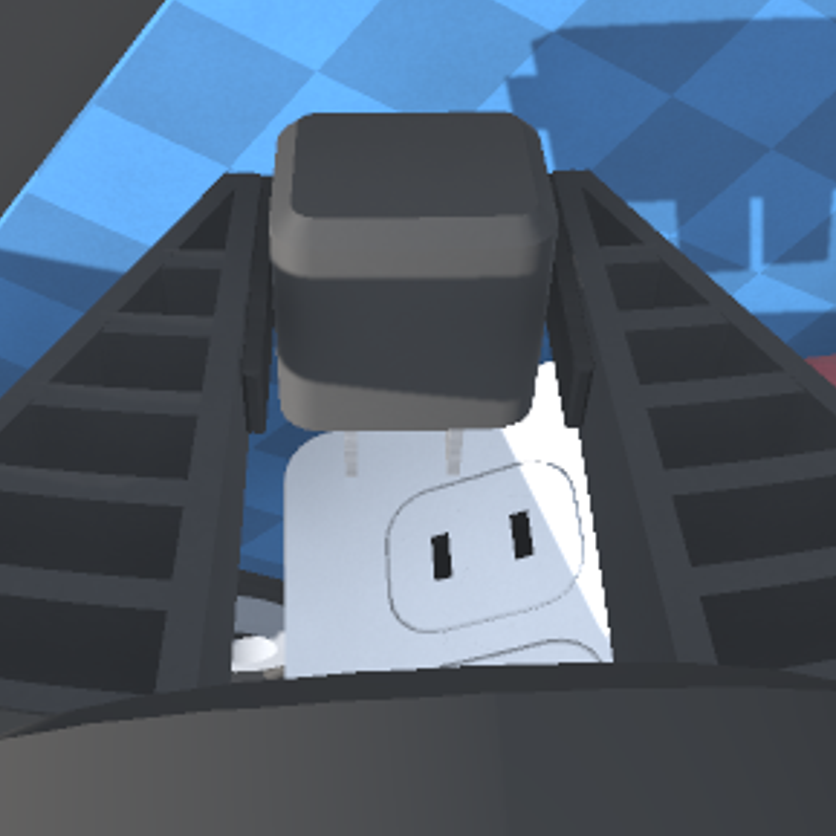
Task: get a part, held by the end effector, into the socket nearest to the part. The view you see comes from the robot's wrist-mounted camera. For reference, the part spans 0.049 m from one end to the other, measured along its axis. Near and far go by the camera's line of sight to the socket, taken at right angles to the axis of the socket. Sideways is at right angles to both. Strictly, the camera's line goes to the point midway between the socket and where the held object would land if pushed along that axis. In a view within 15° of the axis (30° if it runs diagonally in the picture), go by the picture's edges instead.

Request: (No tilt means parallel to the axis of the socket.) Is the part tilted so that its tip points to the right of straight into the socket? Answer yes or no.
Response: no

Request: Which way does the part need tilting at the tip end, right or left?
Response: Right

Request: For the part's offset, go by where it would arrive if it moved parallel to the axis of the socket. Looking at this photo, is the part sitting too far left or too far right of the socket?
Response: It's sitting too far right.

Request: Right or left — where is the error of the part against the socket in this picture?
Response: Right
